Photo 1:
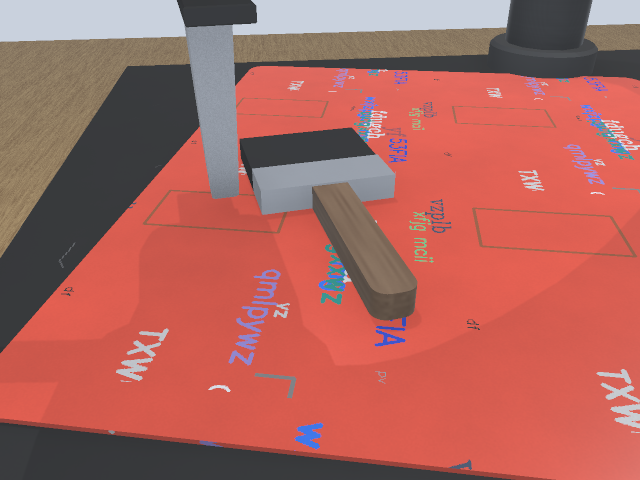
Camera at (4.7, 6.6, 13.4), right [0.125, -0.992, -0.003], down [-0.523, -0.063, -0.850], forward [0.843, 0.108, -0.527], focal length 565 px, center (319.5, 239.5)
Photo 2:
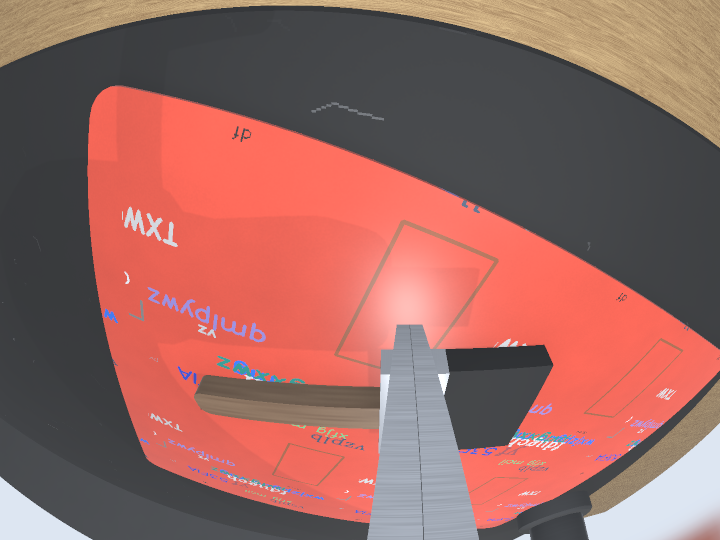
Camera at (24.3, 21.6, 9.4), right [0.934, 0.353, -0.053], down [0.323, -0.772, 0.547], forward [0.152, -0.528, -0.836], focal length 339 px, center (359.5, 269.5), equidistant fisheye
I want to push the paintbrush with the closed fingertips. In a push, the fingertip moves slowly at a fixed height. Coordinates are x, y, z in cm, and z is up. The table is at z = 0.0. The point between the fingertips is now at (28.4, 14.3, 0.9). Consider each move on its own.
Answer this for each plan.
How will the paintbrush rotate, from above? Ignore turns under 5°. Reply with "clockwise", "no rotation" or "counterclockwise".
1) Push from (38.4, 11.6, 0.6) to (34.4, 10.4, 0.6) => no rotation
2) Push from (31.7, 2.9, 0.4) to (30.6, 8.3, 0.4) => no rotation
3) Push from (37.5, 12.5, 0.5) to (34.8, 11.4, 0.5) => no rotation
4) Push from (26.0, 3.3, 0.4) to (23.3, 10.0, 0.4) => clockwise
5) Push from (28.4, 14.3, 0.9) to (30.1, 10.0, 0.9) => no rotation
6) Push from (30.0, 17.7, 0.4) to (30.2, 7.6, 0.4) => no rotation
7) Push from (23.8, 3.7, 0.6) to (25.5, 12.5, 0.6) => clockwise
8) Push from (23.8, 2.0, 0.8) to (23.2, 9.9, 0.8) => clockwise
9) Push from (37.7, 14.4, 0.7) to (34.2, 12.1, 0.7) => no rotation
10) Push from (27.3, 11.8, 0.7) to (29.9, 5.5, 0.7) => counterclockwise
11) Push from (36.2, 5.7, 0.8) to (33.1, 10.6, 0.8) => counterclockwise
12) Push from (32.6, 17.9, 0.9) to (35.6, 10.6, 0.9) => clockwise
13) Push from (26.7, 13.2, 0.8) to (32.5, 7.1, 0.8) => counterclockwise
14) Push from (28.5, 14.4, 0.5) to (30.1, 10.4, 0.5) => no rotation
